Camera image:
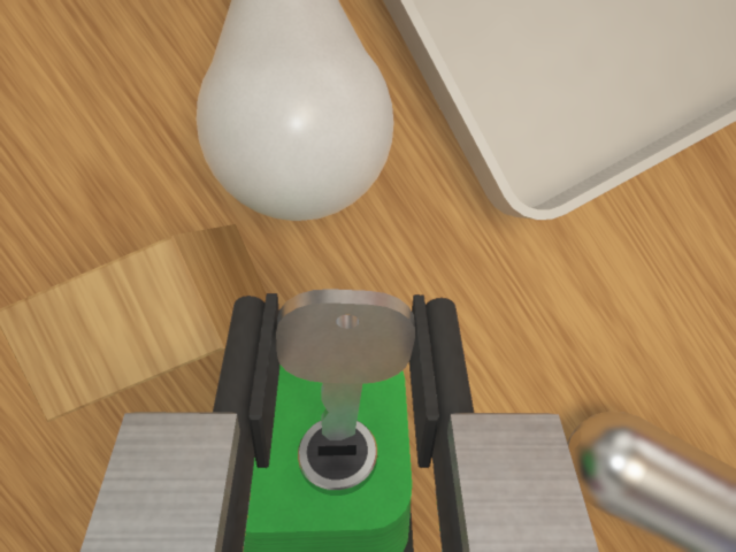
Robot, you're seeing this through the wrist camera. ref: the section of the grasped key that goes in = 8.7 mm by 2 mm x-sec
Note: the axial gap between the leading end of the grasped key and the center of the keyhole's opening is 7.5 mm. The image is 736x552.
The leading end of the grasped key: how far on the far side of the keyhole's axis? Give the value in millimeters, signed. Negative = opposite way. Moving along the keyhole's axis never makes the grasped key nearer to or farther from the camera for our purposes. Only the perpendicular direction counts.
-0.1

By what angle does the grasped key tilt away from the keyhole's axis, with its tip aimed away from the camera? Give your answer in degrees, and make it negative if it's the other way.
1

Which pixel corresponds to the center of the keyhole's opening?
(337, 450)

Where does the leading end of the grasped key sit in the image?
(335, 436)

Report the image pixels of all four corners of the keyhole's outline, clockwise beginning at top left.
(318, 446), (356, 445), (356, 455), (317, 456)

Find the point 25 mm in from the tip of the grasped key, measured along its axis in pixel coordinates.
(341, 377)

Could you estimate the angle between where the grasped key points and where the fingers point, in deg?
84°

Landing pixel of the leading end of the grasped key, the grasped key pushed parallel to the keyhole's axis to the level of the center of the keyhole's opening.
(336, 451)

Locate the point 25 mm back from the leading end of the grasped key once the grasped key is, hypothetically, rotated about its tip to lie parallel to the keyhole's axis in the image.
(327, 376)
